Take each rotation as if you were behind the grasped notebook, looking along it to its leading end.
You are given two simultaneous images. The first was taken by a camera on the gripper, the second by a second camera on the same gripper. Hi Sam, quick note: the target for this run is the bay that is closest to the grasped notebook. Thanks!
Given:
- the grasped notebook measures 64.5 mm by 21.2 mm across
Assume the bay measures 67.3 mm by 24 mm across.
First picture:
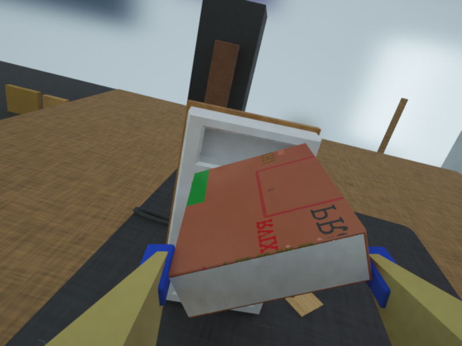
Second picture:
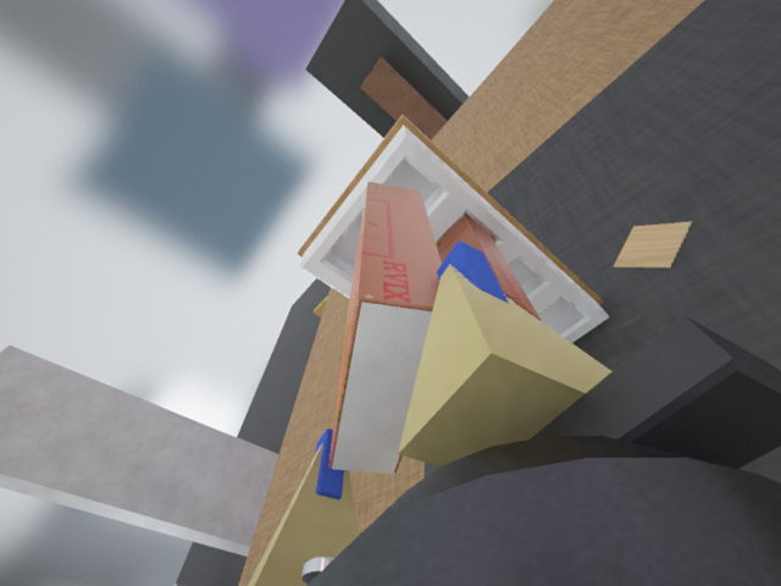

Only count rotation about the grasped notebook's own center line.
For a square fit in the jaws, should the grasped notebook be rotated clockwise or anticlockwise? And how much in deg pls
17° clockwise
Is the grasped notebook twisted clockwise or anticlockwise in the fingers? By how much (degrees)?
17° anticlockwise
